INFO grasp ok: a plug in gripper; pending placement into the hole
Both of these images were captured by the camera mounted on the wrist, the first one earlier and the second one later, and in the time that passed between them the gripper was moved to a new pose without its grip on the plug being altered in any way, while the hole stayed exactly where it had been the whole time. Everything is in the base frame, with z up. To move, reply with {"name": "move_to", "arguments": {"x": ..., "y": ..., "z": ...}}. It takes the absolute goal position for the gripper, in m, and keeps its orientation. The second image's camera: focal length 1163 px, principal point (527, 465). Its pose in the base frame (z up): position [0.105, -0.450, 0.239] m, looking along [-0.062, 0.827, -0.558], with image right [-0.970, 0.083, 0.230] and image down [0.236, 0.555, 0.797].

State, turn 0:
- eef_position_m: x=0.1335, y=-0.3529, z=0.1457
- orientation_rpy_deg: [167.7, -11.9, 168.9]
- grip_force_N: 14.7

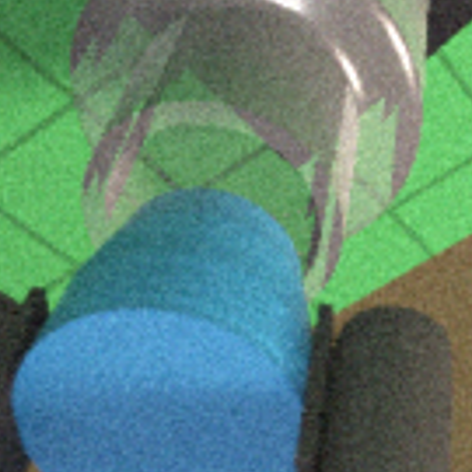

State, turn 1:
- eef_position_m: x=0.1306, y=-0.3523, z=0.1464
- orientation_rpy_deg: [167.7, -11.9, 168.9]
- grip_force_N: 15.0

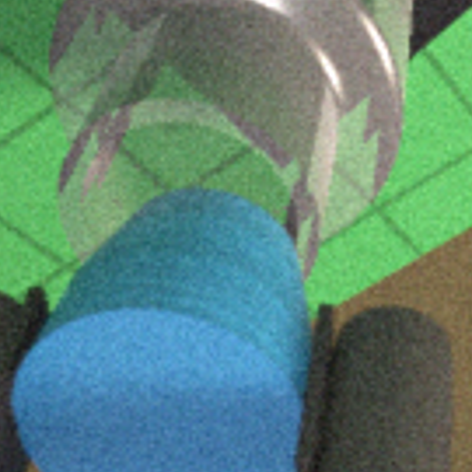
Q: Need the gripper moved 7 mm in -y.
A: {"name": "move_to", "arguments": {"x": 0.1306, "y": -0.3593, "z": 0.1464}}
